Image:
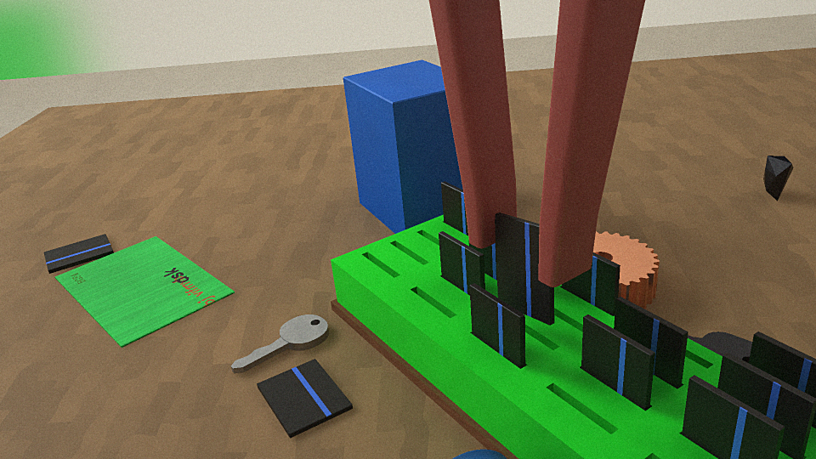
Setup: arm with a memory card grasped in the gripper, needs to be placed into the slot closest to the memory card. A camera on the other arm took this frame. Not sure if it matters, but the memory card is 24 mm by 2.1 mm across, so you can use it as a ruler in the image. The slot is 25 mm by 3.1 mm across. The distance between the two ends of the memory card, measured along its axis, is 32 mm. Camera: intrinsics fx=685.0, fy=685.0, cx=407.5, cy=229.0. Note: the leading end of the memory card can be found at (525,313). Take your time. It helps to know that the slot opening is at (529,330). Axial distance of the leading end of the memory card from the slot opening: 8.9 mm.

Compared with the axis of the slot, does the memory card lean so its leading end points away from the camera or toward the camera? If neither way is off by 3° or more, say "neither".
toward

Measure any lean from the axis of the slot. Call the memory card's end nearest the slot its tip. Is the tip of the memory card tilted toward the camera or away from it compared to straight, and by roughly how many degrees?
Toward the camera, 10°

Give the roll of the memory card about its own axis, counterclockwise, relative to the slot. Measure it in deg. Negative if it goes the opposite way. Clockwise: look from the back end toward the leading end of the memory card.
1

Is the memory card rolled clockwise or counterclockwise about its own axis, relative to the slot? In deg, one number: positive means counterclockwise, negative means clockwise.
1
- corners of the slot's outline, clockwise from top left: (501,316), (508,313), (560,346), (553,350)
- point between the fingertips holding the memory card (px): (527,254)
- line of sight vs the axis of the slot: 53°
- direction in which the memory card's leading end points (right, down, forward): [0.08, 0.95, 0.31]
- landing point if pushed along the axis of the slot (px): (525,334)
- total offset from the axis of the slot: 2.7 mm
